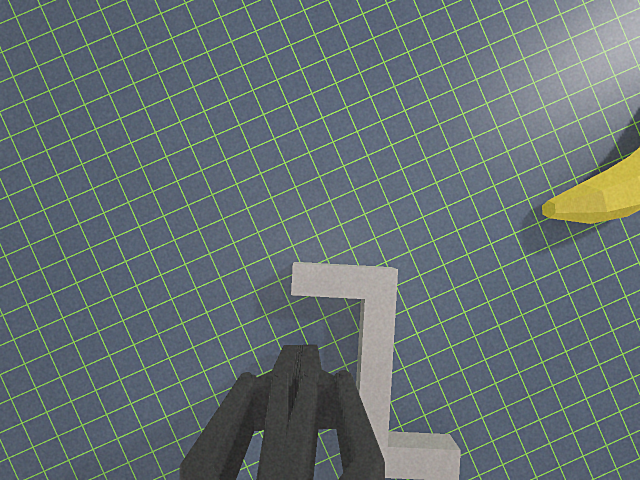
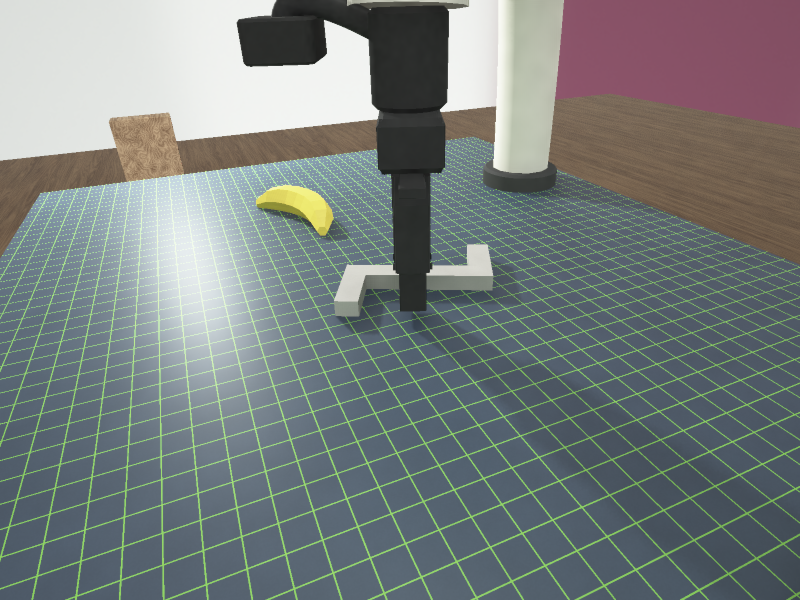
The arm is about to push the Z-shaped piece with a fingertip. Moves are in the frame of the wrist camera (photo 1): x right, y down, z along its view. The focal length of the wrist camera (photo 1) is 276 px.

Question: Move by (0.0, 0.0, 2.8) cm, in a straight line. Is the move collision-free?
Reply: No
